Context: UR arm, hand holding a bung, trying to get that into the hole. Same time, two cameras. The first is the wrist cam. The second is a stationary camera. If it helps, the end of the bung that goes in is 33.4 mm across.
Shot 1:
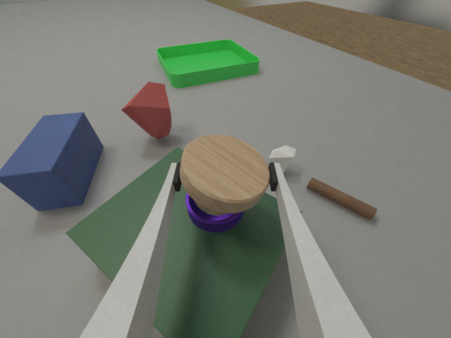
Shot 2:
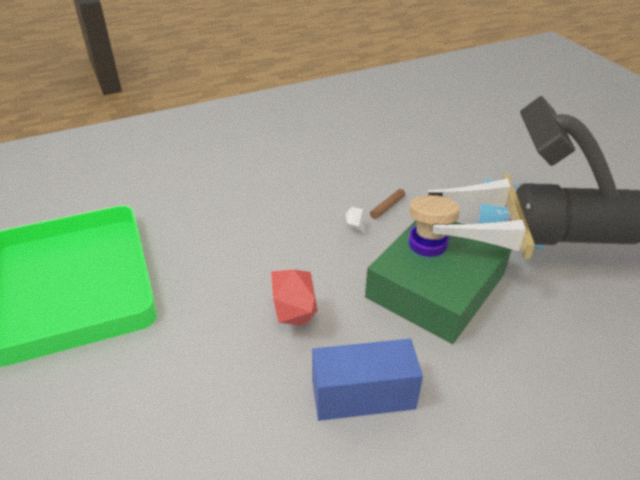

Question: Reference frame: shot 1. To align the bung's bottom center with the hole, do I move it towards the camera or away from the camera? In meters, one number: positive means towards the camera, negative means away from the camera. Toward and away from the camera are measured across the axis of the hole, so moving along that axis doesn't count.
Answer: -0.002
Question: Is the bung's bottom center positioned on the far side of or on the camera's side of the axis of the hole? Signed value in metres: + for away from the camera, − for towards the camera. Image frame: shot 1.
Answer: -0.002
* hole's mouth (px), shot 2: [429, 235]
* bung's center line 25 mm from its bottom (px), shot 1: [225, 168]
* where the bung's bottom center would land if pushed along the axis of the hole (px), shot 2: [431, 235]
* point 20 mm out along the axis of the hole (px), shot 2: [432, 219]
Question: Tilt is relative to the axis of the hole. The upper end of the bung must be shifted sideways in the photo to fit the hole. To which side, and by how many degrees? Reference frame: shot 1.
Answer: Left, 15°
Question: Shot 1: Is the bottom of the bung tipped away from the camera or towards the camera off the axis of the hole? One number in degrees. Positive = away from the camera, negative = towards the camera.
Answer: 1
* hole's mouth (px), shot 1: [215, 196]
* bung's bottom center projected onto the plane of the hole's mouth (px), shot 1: [215, 198]
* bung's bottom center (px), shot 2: [431, 232]
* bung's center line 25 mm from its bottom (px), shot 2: [434, 208]
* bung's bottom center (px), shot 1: [215, 195]
